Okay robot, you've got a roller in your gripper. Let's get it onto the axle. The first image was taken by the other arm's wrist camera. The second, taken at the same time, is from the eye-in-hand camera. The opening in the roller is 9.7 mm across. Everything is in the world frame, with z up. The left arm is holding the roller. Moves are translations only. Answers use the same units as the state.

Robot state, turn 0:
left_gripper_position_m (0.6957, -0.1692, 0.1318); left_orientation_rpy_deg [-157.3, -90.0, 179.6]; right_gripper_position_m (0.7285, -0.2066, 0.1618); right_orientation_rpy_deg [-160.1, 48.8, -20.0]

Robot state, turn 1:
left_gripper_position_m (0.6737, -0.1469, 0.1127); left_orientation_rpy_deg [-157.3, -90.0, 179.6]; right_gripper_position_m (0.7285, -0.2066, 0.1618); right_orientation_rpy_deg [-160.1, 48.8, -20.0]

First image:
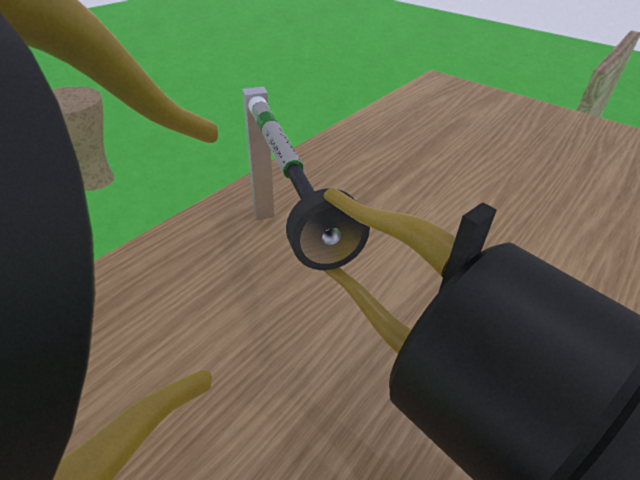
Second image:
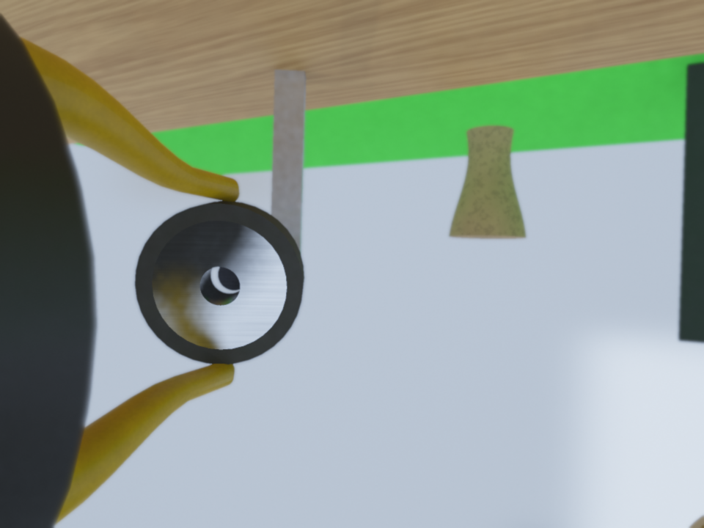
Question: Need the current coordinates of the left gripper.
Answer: (0.6737, -0.1469, 0.1127)
